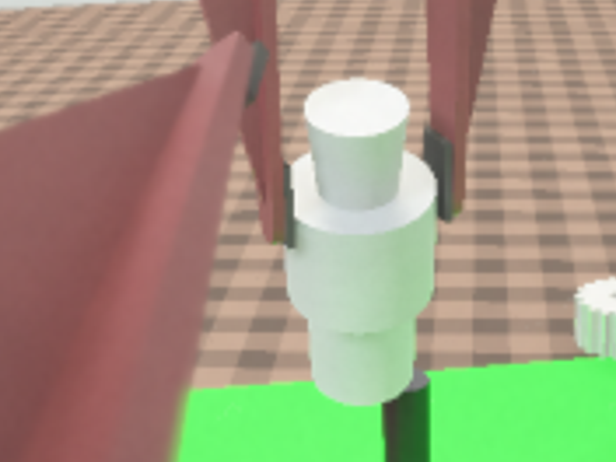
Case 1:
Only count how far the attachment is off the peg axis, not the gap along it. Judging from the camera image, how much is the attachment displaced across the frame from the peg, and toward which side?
9.0 mm toward the left

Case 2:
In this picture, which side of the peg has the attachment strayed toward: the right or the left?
It has strayed toward the left.

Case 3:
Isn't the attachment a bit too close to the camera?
Yes

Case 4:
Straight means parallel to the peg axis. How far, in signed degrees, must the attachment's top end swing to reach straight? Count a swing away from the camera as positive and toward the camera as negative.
+16°
